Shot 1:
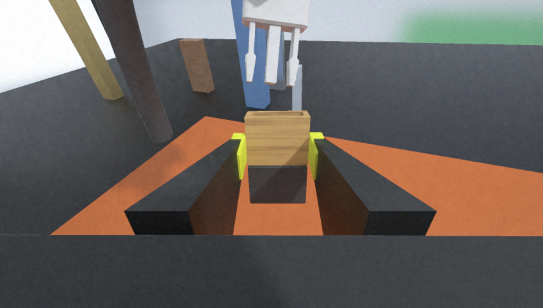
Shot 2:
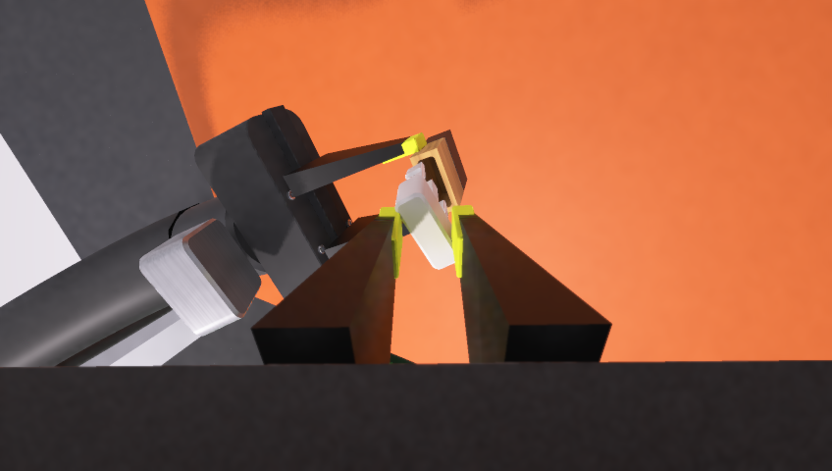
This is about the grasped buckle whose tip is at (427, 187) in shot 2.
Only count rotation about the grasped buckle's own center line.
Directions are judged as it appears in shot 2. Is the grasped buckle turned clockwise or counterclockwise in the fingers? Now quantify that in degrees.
28° counterclockwise
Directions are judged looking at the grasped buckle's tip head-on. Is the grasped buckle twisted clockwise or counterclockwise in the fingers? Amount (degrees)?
28° clockwise
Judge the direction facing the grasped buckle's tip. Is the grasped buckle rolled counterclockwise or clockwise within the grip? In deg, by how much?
28° clockwise
